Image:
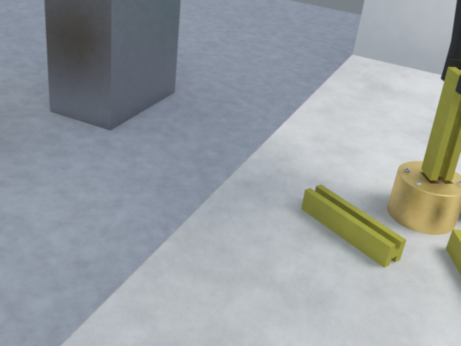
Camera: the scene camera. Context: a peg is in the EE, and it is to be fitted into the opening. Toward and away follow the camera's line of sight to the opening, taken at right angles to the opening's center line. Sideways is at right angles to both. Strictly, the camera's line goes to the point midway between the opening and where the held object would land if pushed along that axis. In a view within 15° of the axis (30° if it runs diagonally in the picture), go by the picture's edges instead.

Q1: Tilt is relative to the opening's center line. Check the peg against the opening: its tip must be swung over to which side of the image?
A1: Left
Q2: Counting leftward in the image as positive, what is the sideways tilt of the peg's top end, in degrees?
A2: 1.9°
